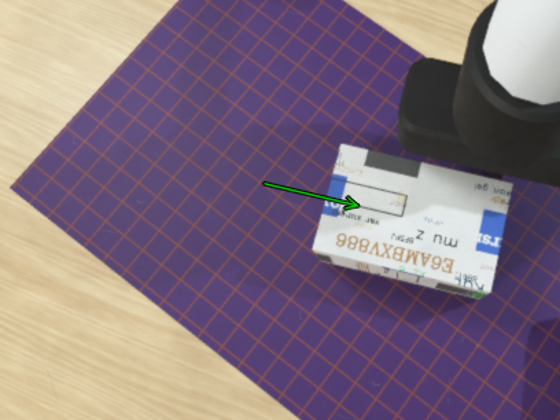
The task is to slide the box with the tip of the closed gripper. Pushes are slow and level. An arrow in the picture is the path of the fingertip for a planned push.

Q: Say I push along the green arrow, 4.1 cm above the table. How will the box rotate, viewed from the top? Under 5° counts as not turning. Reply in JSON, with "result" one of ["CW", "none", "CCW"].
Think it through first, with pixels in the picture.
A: The push goes from [264, 183] to [357, 205].
In the picture, it goes mostly right.
The center of mass is at [412, 223]. Projected to the push's height, it's at [413, 218].
The push's line passes through the center of mass.
Pushing right, through the center of mass, slides it with almost no turn.
Answer: {"result": "none"}
